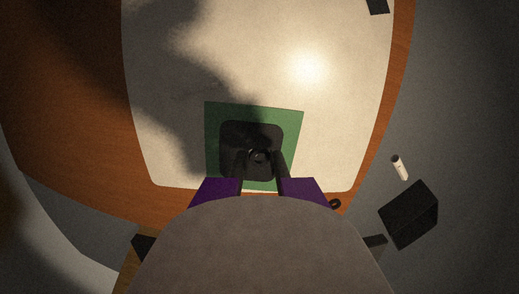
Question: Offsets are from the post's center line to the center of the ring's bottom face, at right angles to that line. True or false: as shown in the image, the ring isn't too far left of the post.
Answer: True
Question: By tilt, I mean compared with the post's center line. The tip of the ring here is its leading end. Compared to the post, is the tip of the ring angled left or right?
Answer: Left.
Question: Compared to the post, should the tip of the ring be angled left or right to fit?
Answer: Right.
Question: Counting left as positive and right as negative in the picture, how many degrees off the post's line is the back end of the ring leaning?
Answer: -16°
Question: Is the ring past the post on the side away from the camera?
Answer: No
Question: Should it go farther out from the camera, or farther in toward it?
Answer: Farther out from the camera, 3 mm.
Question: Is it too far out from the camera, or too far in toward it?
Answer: Too far in toward the camera, 3 mm.
